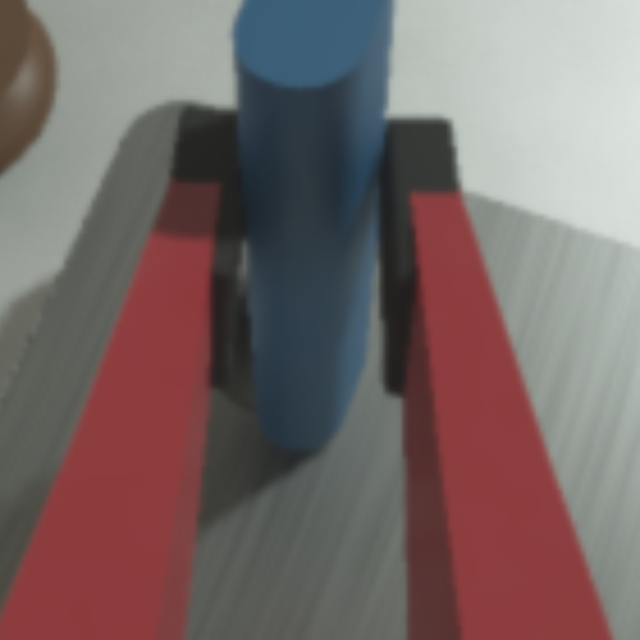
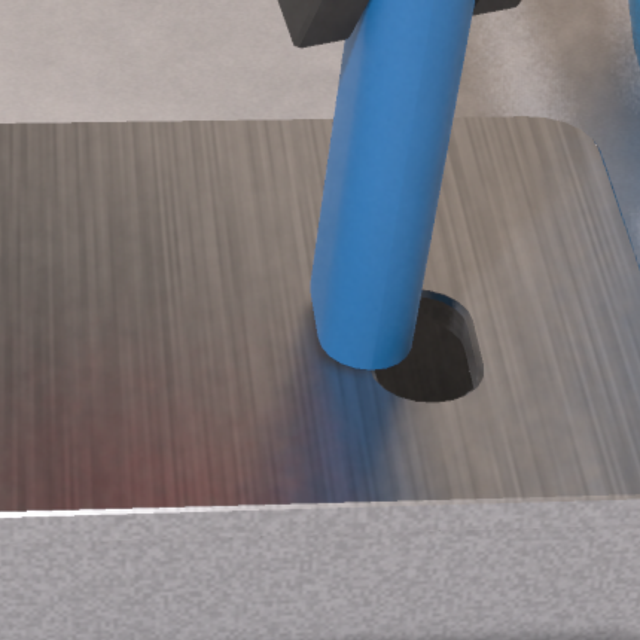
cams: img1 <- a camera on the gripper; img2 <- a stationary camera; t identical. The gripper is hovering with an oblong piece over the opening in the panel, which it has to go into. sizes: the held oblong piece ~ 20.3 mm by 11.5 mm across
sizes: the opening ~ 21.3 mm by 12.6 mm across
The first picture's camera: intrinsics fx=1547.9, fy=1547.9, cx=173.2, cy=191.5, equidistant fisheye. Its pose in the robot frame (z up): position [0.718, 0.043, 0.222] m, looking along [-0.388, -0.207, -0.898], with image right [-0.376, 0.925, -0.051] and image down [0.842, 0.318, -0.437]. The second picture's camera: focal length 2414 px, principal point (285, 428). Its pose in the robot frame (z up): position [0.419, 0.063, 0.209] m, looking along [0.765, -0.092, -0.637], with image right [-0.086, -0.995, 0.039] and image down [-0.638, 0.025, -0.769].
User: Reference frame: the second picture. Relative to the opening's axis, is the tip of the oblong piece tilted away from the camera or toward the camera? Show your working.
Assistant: If it were straight, the oblong piece would be seen about 53° from end-on
It's seen about 49° from end-on
Its top leans 53 - 49 = 4° toward the camera, so its tip points away from the camera
Final answer: Away
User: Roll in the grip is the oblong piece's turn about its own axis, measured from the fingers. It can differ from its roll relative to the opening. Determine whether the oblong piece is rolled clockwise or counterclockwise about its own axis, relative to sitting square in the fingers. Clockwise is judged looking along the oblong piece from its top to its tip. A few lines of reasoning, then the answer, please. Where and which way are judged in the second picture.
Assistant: Across its tip, its midline runs from (314, 313) to (406, 314)
Square in the fingers, that would run from (317, 322) to (402, 305)
So it's rolled about 17° clockwise
Final answer: Clockwise
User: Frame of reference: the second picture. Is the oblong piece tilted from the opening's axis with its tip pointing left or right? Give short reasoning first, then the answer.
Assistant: Tip at (360, 313)
30 mm back along its center line: (392, 117)
If it were straight, that would be at (375, 105)
The difference has a component of 17.5 px right
At about 8.7 px/mm, that's 17.5 / 8.7 = 2.0 mm
Its top leans asin(2.0 / 30) = 4° that way, so its tip points left
Final answer: Left
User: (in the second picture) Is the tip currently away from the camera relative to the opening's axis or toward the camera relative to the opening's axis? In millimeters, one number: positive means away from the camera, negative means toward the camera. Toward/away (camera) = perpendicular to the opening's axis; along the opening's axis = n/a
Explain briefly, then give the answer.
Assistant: The second picture: tip at (360, 313), opening at (421, 344)
The first picture: tip at (312, 380), opening at (274, 331)
Let g be the gap along the axis, d the offset away from the second picture's camera, and s the offset to the right in the second picture
s ≈ -7.8 mm
In the second picture it looks 3.0 mm out along the axis: 0.79 g + 0.61 d + 0.01 s = 3.0
In the first picture it looks -6.2 mm out along the axis: 0.35 g - 0.82 d + 0.45 s = -6.2
Solving: g = 1.0 mm, d = 3.7 mm
Final answer: 3.7
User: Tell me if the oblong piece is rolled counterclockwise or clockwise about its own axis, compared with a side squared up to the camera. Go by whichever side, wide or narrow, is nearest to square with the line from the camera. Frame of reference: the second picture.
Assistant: Counterclockwise
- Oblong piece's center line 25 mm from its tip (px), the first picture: (313, 291)
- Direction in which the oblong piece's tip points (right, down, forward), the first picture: [0.07, 0.52, 0.85]
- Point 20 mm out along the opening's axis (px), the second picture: (434, 208)
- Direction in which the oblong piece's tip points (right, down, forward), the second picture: [-0.10, 0.72, 0.69]
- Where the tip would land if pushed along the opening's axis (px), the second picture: (359, 320)
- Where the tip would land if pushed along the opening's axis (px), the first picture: (311, 383)
